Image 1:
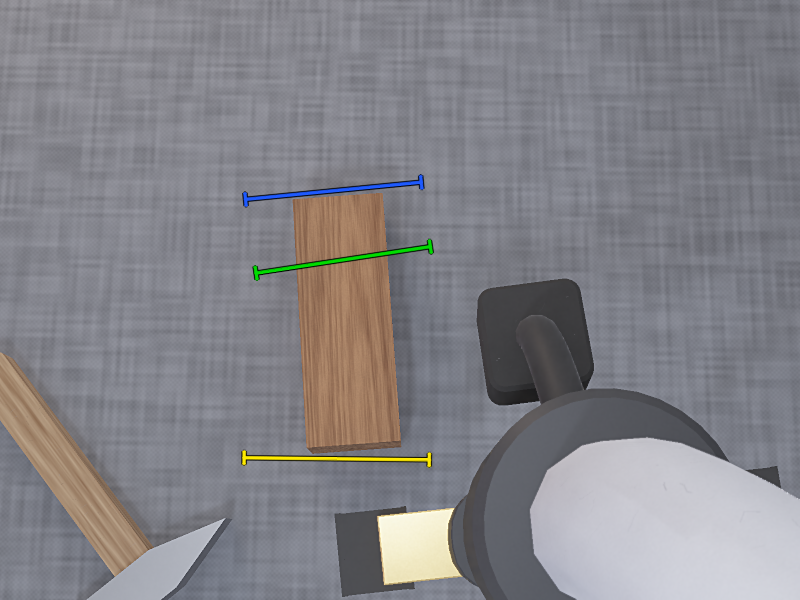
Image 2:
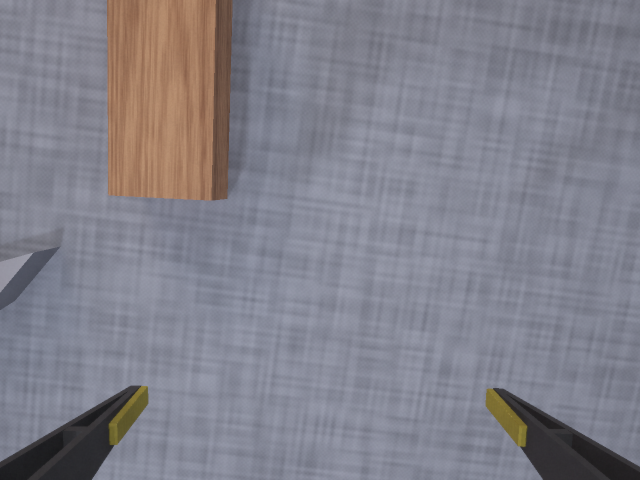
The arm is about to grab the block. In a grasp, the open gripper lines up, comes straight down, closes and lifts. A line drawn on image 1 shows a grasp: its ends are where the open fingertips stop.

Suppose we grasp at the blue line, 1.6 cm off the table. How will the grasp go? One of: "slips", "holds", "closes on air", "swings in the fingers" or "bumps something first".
closes on air
